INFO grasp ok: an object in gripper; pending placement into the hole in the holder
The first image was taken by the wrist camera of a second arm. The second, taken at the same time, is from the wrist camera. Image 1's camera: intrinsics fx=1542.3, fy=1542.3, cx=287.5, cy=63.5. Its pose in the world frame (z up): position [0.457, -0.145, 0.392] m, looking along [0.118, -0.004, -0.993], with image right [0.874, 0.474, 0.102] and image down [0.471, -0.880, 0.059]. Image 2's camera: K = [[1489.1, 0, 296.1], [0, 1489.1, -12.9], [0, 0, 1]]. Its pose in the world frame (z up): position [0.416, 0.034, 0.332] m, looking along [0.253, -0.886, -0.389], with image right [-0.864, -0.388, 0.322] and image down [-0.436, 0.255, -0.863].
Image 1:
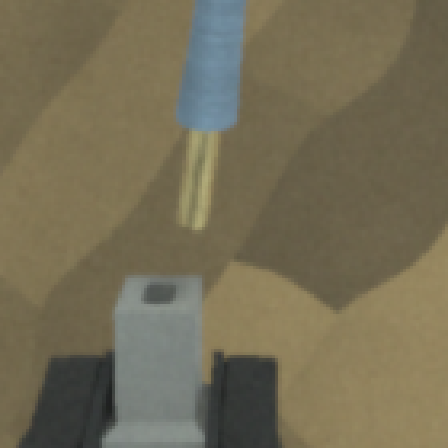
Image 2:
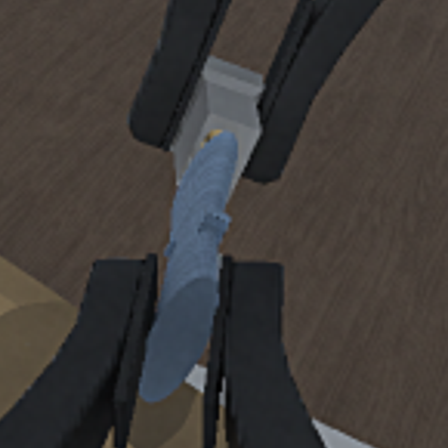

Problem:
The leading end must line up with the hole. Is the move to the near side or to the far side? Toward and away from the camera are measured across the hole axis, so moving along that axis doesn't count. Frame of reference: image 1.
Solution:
Far side
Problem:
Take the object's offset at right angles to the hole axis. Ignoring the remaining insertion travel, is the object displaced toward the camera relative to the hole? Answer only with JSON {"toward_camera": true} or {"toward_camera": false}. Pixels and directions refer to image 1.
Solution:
{"toward_camera": true}
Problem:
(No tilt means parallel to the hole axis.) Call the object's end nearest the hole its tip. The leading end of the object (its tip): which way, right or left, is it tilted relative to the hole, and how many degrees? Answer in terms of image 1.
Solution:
Left, 8°
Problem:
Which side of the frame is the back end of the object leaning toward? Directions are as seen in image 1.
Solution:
Right
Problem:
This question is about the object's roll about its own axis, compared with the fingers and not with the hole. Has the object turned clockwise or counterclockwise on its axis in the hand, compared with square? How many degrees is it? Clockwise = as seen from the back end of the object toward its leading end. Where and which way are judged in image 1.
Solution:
24 degrees clockwise
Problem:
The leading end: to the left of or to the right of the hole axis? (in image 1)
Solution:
Right
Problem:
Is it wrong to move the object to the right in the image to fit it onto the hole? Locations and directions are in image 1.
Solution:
Yes
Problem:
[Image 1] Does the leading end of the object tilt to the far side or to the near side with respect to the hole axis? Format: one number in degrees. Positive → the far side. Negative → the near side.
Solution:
0
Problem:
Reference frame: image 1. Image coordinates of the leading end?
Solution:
[193, 219]
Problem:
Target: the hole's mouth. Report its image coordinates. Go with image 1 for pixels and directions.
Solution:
[159, 293]
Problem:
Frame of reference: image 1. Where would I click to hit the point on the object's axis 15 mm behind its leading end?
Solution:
[208, 96]
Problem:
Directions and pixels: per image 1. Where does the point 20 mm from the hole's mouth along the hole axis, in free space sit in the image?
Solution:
[157, 134]
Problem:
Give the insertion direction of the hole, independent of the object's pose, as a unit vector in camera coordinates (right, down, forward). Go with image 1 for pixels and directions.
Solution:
[0.00, 0.99, 0.16]
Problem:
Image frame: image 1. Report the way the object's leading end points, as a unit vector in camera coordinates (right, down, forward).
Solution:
[-0.13, 0.98, 0.14]
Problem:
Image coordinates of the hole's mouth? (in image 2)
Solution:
[218, 158]
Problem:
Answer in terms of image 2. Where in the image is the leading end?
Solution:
[210, 151]
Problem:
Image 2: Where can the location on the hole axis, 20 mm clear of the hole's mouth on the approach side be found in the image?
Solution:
[226, 215]
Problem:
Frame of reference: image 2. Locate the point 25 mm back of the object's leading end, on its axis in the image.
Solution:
[197, 222]
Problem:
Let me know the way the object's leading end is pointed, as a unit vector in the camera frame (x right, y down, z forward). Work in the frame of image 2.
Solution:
[0.02, -0.31, 0.95]
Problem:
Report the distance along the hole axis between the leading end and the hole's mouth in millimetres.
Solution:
10.8 mm
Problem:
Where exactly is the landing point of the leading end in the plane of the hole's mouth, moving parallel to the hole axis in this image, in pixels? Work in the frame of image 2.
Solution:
[206, 122]
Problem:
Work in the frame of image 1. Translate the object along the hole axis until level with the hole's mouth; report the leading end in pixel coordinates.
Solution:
[193, 307]
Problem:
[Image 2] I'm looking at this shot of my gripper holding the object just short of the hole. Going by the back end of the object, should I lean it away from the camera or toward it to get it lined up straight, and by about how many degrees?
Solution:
Away from the camera, 3°
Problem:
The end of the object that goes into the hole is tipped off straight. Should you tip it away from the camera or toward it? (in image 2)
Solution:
toward
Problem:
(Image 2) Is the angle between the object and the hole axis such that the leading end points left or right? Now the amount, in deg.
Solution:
7 degrees right
